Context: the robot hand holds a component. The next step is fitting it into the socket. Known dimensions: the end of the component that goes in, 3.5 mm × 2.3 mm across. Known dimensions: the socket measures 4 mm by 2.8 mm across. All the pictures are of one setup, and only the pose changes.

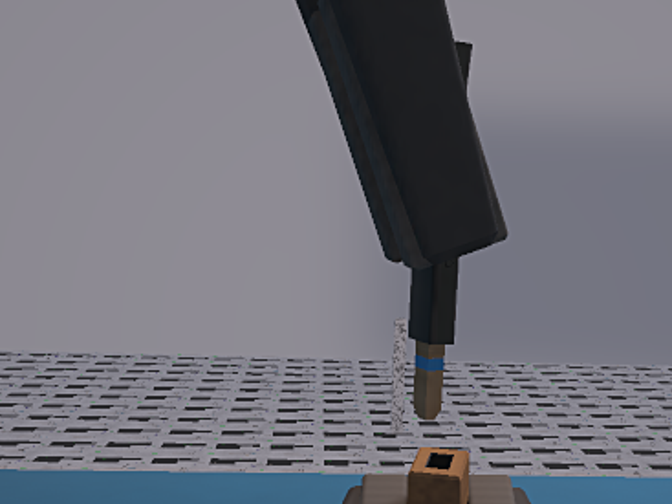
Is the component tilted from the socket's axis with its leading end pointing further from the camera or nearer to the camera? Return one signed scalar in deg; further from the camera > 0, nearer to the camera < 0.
-12
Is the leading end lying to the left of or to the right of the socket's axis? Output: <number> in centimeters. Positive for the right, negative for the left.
-0.19
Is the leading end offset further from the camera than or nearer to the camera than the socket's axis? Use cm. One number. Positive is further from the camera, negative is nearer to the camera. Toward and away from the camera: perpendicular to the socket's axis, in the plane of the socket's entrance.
0.10
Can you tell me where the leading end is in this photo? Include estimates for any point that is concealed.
[426, 419]
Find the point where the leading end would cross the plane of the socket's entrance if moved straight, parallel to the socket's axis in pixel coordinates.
[425, 457]
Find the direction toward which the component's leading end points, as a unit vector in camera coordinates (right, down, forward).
[-0.05, 0.99, 0.13]

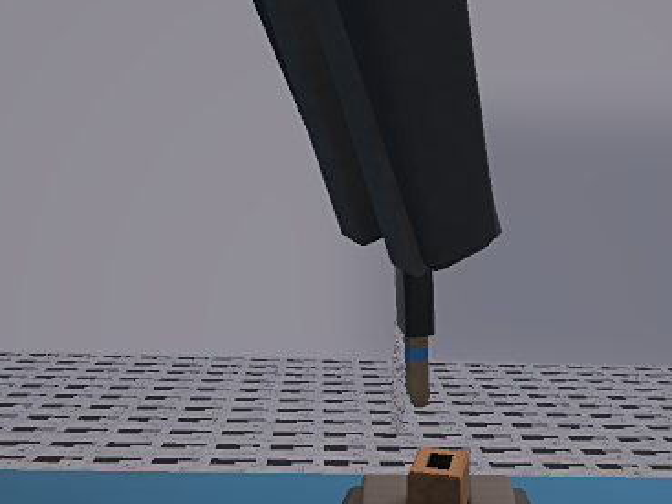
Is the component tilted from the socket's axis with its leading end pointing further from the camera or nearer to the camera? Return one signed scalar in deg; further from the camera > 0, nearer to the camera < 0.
-1
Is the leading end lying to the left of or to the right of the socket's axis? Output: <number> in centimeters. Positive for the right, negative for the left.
-0.29
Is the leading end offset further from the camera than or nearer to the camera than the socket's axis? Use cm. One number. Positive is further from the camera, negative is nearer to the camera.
0.04
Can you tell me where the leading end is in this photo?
[418, 404]
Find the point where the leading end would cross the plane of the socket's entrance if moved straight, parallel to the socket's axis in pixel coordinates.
[417, 458]
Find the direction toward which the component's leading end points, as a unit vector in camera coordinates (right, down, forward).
[0.04, 0.95, 0.32]

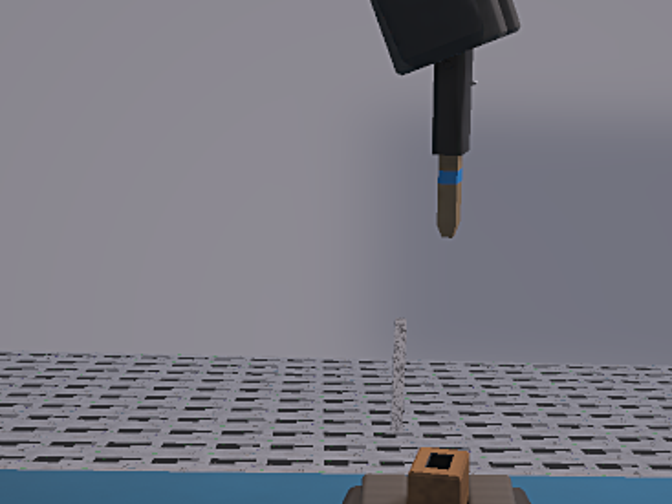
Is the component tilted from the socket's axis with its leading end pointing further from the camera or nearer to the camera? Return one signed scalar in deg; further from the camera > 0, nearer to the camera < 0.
-2
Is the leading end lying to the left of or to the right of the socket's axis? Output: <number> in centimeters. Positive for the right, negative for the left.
0.03
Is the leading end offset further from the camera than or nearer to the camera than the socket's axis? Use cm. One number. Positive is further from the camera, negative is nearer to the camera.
0.32
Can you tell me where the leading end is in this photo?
[448, 236]
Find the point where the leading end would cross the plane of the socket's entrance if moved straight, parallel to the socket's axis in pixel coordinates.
[442, 450]
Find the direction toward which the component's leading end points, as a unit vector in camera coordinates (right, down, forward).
[-0.02, 0.95, 0.30]

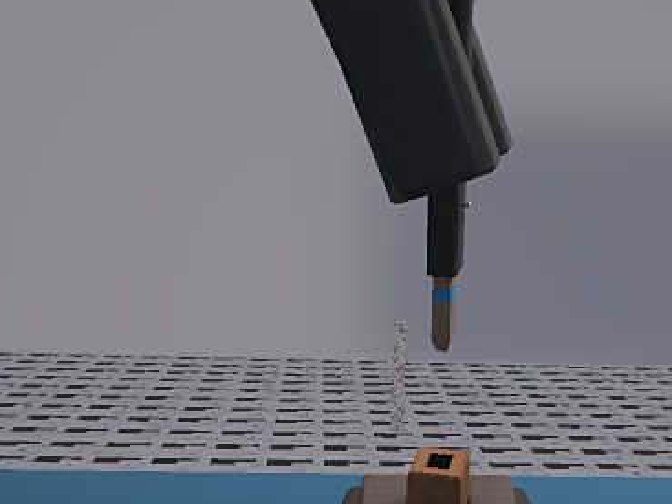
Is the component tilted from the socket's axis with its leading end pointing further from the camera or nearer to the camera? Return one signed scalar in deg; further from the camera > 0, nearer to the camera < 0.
0
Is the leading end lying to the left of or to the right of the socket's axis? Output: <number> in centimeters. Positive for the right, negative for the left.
0.00
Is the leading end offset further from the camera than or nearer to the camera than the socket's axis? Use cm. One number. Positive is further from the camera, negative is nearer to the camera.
0.00
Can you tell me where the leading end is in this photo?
[442, 348]
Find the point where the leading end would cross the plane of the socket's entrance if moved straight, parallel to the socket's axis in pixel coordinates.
[439, 460]
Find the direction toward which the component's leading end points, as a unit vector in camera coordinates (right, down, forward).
[-0.02, 0.94, 0.33]

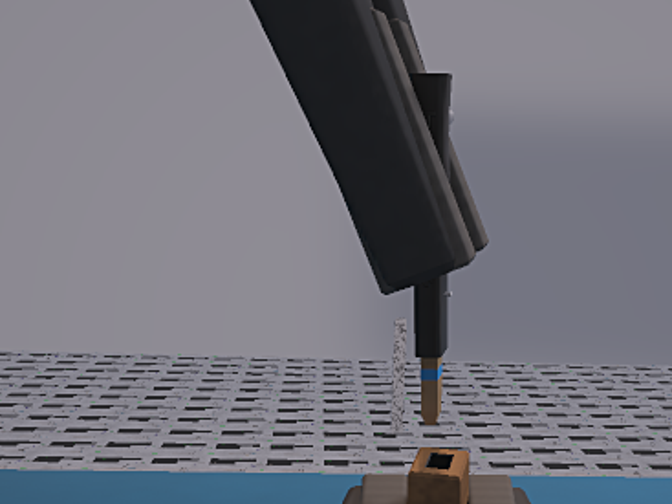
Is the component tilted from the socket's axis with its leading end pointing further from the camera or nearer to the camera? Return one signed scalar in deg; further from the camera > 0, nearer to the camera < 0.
-6
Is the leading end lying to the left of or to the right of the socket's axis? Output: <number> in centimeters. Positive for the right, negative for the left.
-0.12
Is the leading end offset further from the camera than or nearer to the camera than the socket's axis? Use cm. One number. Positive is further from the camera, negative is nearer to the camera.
0.98
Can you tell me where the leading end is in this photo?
[431, 422]
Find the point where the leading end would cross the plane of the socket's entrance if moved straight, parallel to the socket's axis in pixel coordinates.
[431, 429]
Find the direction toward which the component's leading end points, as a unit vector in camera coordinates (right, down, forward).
[0.01, 0.97, 0.23]

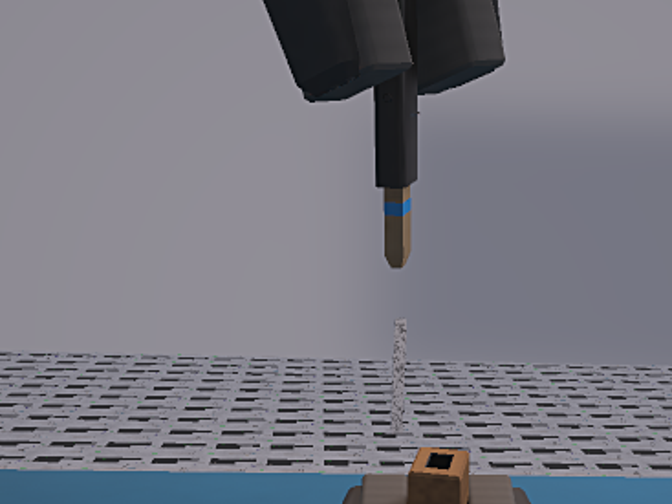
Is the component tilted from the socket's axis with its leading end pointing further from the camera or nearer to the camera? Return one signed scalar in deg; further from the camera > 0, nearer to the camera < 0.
0
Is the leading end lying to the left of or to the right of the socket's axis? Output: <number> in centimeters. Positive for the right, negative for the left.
-0.57
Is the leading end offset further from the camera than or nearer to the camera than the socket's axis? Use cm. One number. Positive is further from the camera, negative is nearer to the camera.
0.12
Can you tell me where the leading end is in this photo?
[398, 266]
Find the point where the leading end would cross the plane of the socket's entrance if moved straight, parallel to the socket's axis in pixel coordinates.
[395, 456]
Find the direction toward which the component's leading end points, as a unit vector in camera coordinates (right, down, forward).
[0.01, 0.94, 0.33]

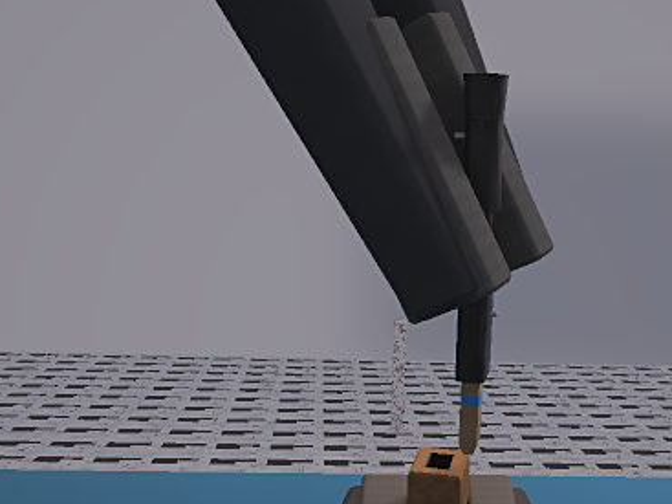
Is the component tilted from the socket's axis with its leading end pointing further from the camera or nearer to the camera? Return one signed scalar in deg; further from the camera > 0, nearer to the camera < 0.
-6
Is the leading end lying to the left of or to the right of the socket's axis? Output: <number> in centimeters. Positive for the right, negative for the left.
0.37
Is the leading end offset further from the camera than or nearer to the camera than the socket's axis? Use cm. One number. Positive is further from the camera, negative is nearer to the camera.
-0.05
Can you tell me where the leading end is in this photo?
[469, 452]
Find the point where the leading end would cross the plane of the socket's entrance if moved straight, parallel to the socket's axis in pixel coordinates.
[468, 463]
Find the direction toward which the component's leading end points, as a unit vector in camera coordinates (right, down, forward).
[-0.03, 0.97, 0.24]
